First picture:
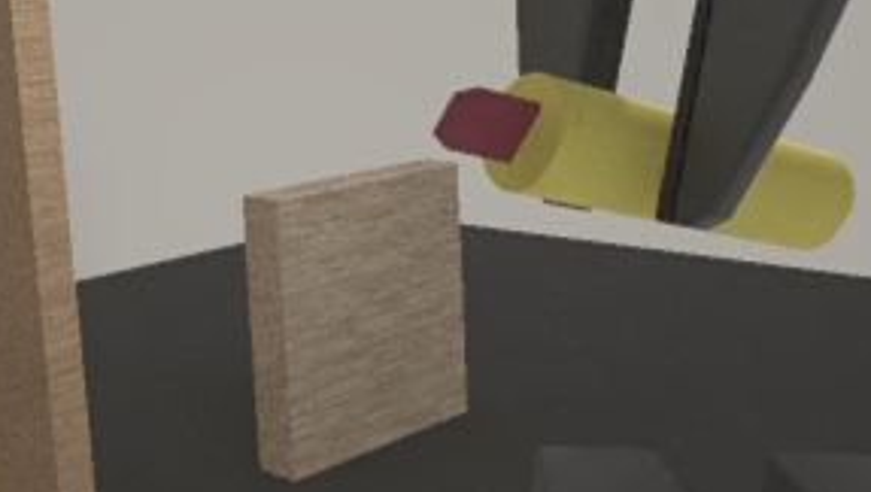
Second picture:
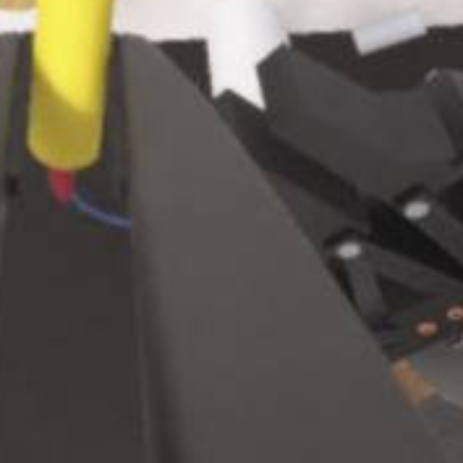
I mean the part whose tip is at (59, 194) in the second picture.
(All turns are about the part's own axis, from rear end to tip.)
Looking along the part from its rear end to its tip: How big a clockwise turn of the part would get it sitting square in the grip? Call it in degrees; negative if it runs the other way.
28.3
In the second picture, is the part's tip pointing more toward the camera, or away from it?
Away
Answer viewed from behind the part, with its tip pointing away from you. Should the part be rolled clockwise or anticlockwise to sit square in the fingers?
Clockwise
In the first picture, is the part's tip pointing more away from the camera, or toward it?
Toward
